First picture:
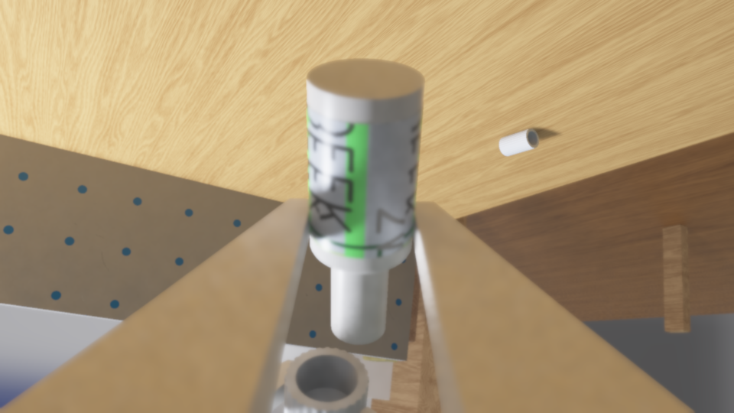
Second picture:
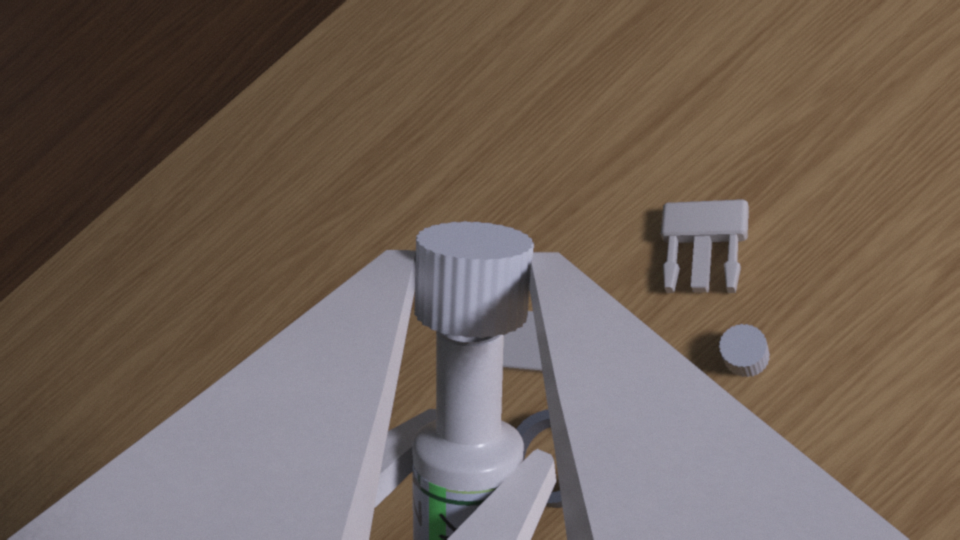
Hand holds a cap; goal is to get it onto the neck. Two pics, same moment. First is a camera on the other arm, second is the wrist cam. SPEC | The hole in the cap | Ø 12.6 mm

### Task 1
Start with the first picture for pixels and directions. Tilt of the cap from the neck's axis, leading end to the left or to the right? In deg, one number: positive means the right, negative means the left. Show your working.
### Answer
Leading end at (327, 377)
10 mm back along its center line: (325, 411)
If it were straight, that would be at (327, 411)
The difference has a component of 2.0 px to the left
At about 4.81 px/mm, that's 2.0 / 4.81 = 0.4 mm
Its rear end leans asin(0.4 / 10) = 2° that way, so its leading end points to the right
Answer: 2
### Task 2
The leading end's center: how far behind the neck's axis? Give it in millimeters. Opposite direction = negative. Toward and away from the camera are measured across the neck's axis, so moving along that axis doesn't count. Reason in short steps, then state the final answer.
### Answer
The first picture: leading end at (327, 377), neck at (358, 326)
The second picture: leading end at (470, 313), neck at (469, 330)
Let g be the gap along the axis, d the offset away from the first picture's camera, and s the offset to the right in the first picture
s ≈ -6.2 mm
In the first picture it looks 10.2 mm out along the axis: 0.74 g - 0.67 d - 0.02 s = 10.2
In the second picture it looks 2.6 mm out along the axis: 0.92 g + 0.31 d + 0.26 s = 2.6
Solving: g = 7.0 mm, d = -7.3 mm
Answer: -7.3
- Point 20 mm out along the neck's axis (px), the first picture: (356, 395)
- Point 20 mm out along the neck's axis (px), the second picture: (471, 211)
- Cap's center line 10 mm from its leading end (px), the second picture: (474, 249)
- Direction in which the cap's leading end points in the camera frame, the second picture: [-0.05, 0.93, 0.35]
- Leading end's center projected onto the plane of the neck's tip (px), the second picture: (470, 356)
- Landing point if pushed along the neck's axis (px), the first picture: (326, 351)
